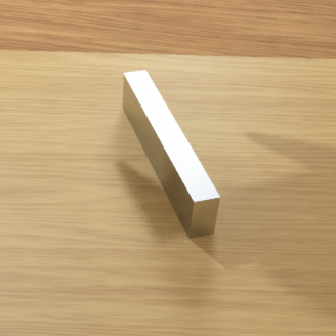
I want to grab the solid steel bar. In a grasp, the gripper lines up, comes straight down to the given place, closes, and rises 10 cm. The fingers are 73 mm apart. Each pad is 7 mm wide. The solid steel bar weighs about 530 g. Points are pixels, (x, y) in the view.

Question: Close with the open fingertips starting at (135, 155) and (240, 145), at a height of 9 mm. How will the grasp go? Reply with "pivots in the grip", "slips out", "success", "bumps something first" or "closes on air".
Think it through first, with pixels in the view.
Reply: Way in: clear.
The fingers overlap it by 21 mm from their tips.
Width at the pads: 16 mm
Once gripped, the pads press on it head-on.
Weight: about 530 g
Center of mass: (165, 146), 1 mm horizontally from the middle of where it's gripped
The pads can hold that.
Answer: success
